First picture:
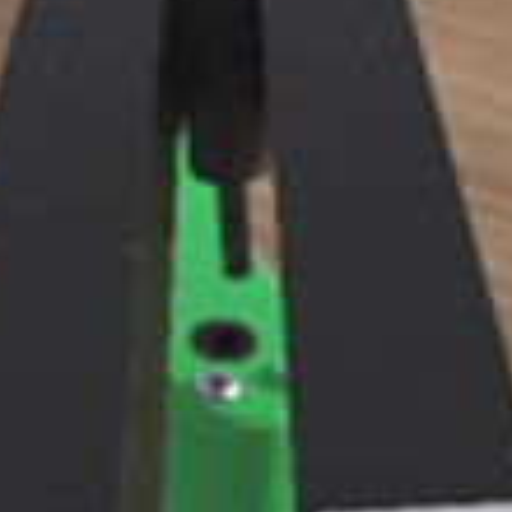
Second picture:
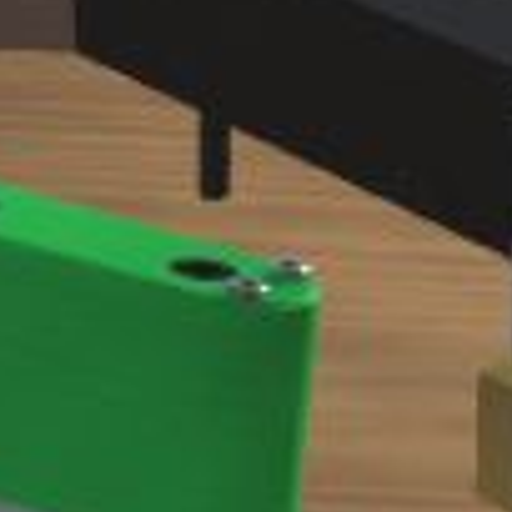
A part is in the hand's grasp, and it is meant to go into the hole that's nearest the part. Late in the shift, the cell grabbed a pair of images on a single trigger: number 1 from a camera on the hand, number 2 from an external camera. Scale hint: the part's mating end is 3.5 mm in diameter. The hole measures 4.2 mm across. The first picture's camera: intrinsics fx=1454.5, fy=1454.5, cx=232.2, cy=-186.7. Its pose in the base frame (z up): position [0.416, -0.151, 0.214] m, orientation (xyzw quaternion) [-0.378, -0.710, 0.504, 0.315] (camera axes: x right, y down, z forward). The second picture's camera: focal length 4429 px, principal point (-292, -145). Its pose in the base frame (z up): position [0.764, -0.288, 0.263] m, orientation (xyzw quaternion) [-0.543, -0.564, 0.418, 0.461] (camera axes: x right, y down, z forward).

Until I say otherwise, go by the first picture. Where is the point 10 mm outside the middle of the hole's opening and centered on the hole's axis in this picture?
(229, 262)
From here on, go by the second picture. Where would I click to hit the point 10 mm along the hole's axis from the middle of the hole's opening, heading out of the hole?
(211, 183)
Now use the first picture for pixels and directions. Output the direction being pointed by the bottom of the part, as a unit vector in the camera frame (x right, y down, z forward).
[0.07, 0.94, 0.32]
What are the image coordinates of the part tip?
(238, 274)
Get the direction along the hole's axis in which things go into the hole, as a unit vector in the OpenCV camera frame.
[-0.07, 0.95, 0.29]
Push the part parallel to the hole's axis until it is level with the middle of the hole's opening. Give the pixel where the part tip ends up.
(233, 337)
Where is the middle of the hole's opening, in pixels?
(223, 340)
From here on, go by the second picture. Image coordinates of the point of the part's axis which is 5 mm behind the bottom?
(214, 155)
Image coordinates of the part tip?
(214, 197)
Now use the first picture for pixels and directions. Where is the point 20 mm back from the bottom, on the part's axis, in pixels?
(225, 112)
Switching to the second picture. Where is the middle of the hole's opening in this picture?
(203, 269)
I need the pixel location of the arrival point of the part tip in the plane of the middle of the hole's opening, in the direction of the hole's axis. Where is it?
(207, 266)
